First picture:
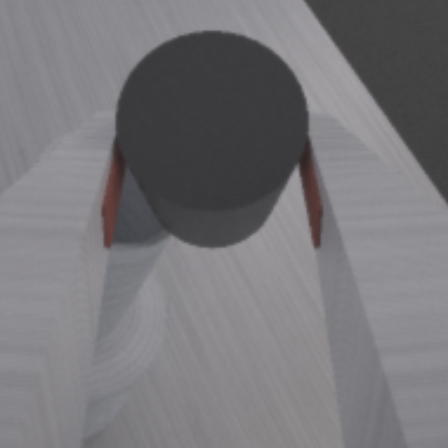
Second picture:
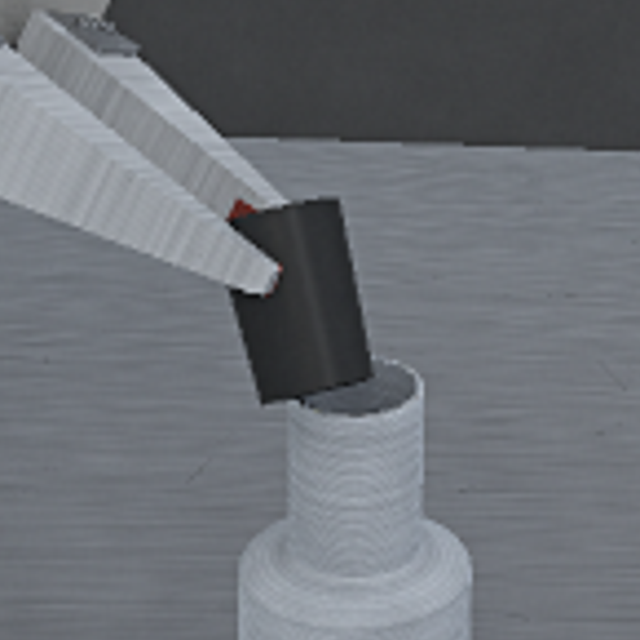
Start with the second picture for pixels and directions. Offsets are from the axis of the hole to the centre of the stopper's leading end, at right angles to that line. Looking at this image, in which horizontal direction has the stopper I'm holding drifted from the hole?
To the left.
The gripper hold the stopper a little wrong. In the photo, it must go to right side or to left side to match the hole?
Right side
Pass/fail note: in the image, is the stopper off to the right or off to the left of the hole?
Off to the left
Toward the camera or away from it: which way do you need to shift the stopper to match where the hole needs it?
Away
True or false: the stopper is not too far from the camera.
True
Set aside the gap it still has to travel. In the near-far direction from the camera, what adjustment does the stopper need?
Move it farther from the camera.
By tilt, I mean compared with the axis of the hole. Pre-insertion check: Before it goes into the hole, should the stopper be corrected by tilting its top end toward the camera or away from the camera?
Its top end should be tilted 29.8° toward the camera.
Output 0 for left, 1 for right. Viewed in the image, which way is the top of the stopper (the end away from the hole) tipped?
0
